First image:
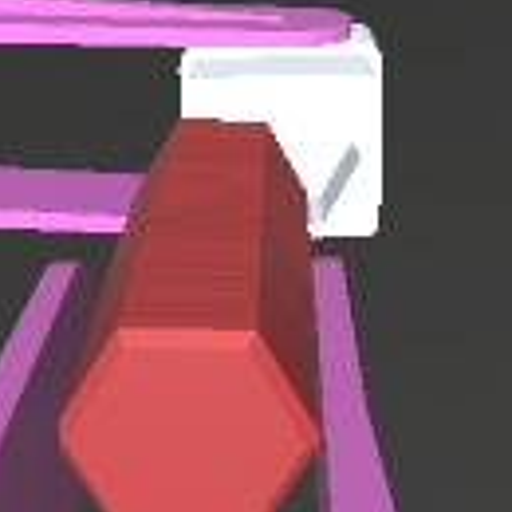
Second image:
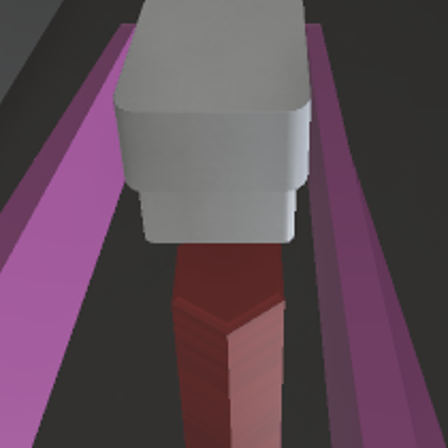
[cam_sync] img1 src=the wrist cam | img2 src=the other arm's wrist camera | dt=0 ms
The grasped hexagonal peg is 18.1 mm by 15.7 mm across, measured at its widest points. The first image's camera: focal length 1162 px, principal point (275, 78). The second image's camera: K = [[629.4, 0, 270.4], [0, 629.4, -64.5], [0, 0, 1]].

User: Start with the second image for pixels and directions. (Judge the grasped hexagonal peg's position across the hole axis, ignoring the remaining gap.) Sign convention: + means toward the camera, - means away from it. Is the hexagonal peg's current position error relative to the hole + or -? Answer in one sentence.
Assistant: The error is +.
